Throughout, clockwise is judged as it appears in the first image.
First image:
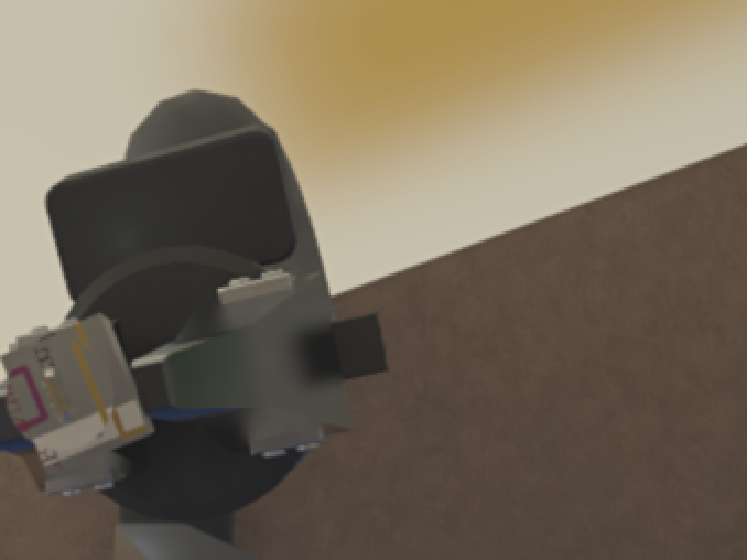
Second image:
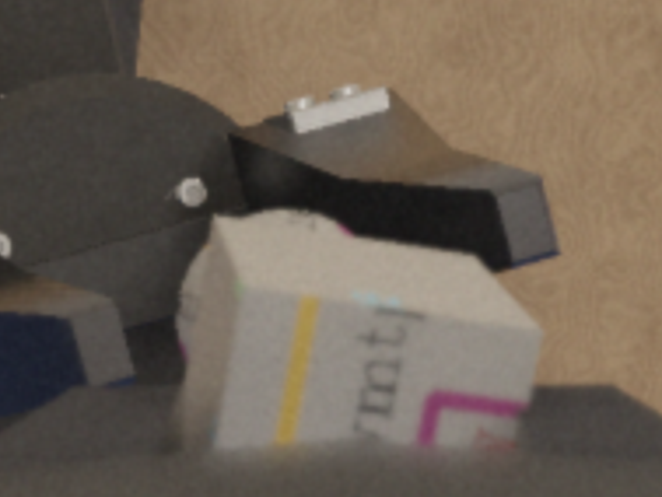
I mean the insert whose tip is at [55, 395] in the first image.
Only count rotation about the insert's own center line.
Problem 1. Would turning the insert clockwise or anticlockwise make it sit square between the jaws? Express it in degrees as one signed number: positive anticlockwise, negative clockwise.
-11
